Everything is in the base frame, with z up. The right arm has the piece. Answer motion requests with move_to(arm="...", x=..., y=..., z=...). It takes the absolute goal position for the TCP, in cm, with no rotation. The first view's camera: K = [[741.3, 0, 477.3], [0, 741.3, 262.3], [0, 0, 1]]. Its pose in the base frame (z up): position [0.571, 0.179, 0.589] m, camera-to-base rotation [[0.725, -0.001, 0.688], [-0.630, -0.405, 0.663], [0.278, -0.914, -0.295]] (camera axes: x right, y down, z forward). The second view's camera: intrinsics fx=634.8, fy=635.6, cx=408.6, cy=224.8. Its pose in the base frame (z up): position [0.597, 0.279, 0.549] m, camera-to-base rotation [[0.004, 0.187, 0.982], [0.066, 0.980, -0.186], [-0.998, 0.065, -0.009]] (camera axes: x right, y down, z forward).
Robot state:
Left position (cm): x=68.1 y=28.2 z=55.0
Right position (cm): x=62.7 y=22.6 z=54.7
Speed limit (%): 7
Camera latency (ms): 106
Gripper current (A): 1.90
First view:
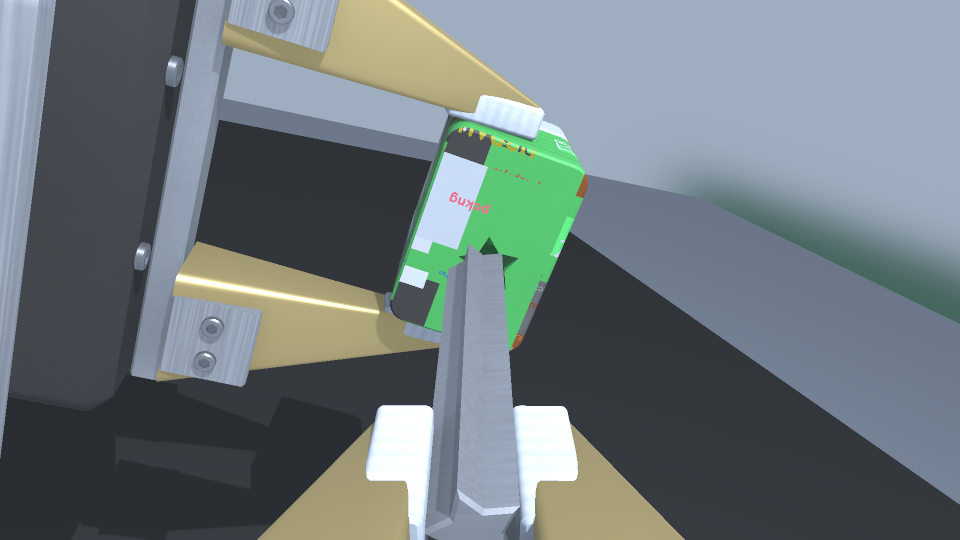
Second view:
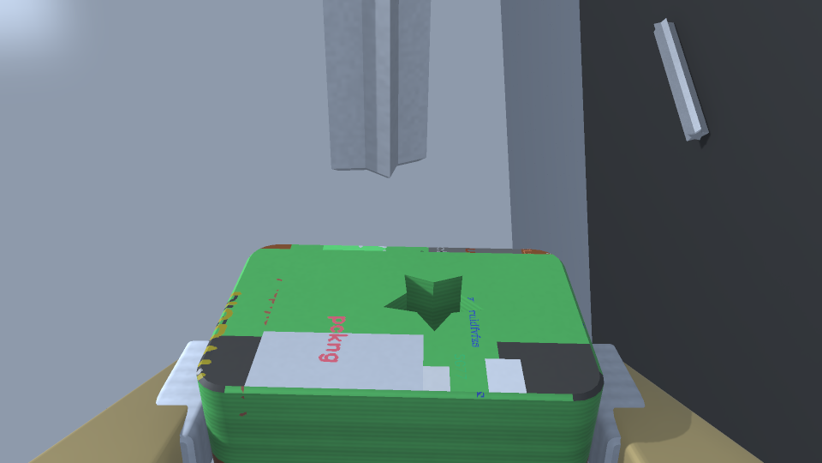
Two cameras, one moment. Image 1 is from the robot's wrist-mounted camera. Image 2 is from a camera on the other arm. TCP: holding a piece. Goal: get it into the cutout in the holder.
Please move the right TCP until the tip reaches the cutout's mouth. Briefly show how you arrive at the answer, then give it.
Now at x=62.7 y=22.6 z=54.7
Move by x=1.6 y=1.3 z=-0.5
x: 62.7 + 1.6 = 64.3
y: 22.6 + 1.3 = 23.9
z: 54.7 - 0.5 = 54.2
=> move_to(arm="right", x=64.3, y=23.9, z=54.2)
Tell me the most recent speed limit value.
7%
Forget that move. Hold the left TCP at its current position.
move_to(arm="left", x=68.1, y=28.2, z=55.0)
